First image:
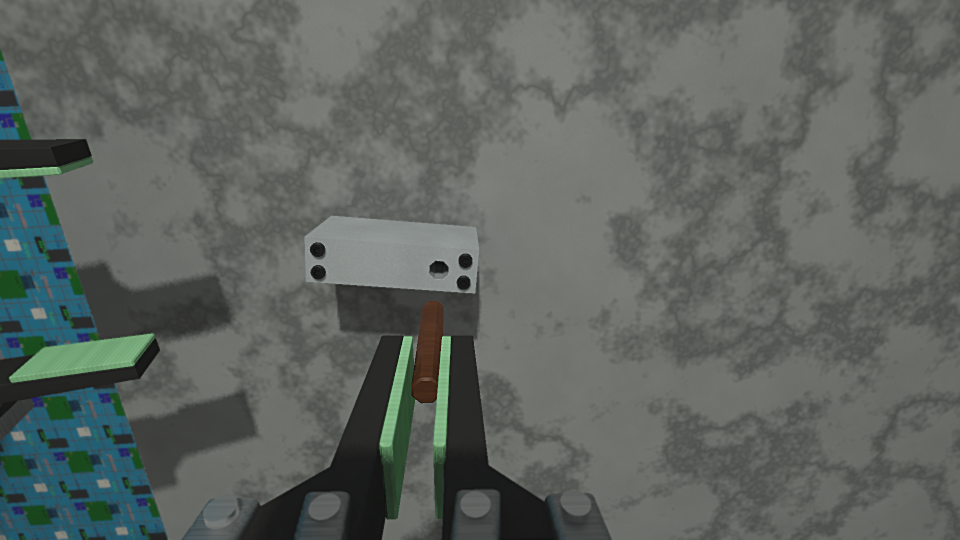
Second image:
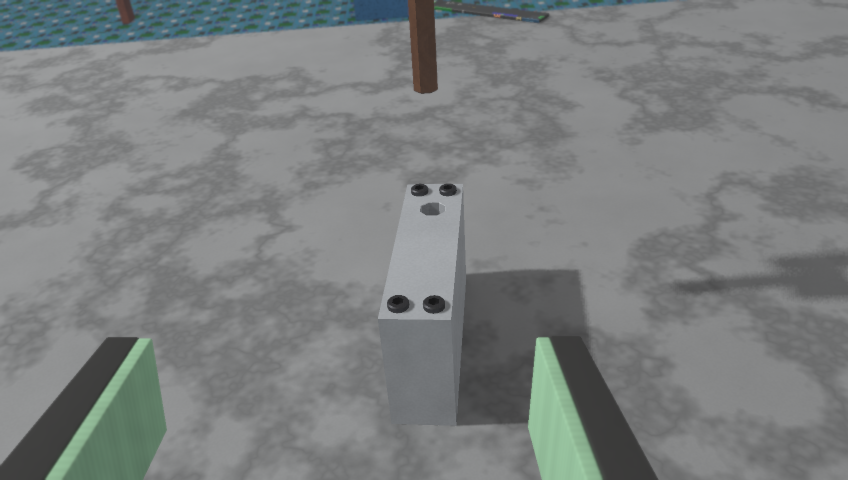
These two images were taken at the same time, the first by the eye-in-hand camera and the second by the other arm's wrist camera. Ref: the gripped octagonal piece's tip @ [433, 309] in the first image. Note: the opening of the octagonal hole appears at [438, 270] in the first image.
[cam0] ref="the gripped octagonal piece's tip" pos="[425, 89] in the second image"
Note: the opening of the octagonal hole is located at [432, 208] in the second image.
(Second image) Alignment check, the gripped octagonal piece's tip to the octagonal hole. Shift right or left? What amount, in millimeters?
left, 0.2 mm
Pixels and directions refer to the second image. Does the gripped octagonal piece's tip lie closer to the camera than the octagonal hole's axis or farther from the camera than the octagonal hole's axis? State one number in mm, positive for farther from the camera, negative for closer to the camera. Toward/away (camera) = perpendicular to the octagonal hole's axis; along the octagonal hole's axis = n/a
0.0
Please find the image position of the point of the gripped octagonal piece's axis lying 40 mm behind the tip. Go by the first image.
[428, 371]
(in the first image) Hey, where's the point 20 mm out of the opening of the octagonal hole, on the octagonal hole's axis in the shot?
[436, 286]
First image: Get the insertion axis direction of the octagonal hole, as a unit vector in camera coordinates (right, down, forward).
[-0.04, -0.32, 0.95]
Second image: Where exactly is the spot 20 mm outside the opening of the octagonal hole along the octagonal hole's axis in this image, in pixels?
[429, 155]
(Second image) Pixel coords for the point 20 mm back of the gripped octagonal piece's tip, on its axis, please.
[422, 23]
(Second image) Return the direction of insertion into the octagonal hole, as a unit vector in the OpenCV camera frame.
[0.06, 0.82, 0.56]
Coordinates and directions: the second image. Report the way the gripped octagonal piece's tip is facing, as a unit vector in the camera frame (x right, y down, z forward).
[0.05, 0.84, 0.55]
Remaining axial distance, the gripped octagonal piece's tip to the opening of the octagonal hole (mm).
42.4 mm
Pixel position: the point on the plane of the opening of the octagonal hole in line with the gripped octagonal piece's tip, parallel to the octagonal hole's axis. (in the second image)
[433, 208]
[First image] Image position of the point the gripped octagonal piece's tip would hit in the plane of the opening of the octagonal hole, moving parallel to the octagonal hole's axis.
[438, 270]
